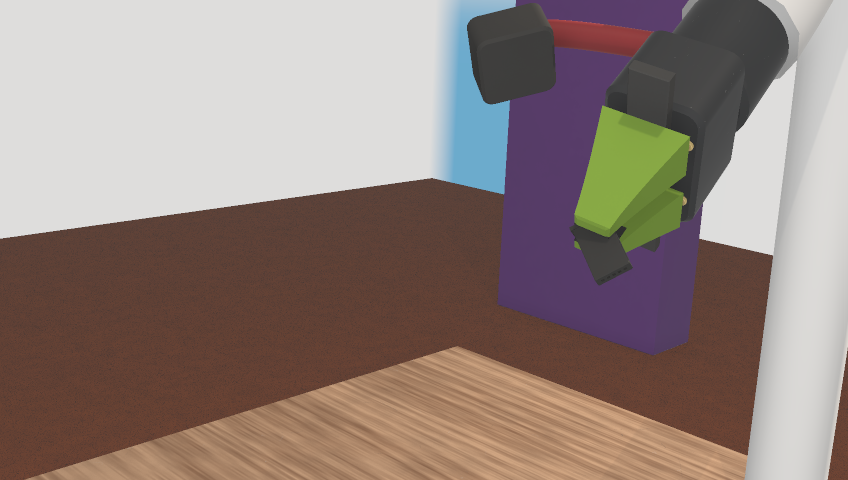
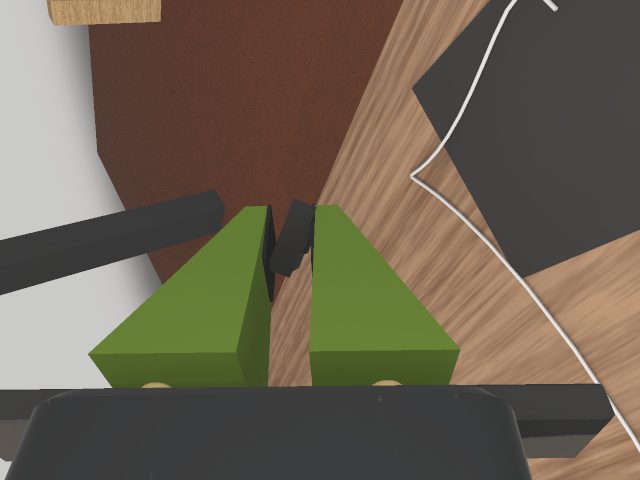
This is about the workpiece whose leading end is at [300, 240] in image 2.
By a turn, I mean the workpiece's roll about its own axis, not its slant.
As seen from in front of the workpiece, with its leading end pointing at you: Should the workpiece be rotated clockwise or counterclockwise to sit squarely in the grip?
Clockwise
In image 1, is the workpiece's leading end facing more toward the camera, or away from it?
Toward
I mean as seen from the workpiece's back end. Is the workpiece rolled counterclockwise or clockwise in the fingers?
Clockwise
